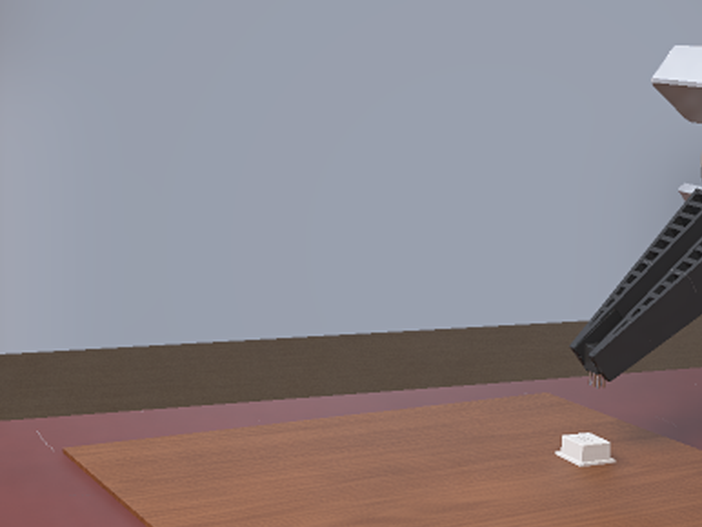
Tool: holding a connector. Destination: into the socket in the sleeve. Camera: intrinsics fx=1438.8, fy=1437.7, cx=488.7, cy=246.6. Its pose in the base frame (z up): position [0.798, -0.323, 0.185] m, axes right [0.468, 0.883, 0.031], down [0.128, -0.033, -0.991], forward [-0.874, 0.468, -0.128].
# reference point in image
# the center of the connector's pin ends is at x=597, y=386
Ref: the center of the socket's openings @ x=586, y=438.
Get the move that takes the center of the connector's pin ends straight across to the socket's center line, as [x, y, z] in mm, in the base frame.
[-1.4, -4.1, 0.0]
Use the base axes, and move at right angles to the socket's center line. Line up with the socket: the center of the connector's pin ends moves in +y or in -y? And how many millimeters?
4.1 mm -y
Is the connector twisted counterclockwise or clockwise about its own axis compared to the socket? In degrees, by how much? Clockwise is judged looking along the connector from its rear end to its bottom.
Unclear from this view: somewhere between 8 deg clockwise and 39 deg counterclockwise. A closer look or another angle would help.
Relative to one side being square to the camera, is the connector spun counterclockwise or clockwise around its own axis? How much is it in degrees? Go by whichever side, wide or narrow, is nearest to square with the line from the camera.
Unclear from this view: probably between 16 deg counterclockwise and 63 deg counterclockwise. A closer look or another angle would help.
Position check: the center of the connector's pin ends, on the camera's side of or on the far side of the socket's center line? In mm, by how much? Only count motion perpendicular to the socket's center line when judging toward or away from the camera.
Can't tell exactly from this view: probably between 1.0 mm to the camera's side and 13.0 mm to the far side. I'd look again from closer, or from another side.
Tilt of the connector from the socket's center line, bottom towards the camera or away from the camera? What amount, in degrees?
4 deg away
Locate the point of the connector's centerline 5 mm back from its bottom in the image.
x=597, y=375
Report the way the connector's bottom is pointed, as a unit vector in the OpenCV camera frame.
[-0.03, 0.98, 0.19]
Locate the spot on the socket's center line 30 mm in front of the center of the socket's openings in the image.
x=588, y=376
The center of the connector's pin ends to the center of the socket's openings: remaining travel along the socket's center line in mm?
25.5 mm
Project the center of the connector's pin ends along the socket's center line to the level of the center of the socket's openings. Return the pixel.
x=594, y=438
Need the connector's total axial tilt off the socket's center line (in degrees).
4
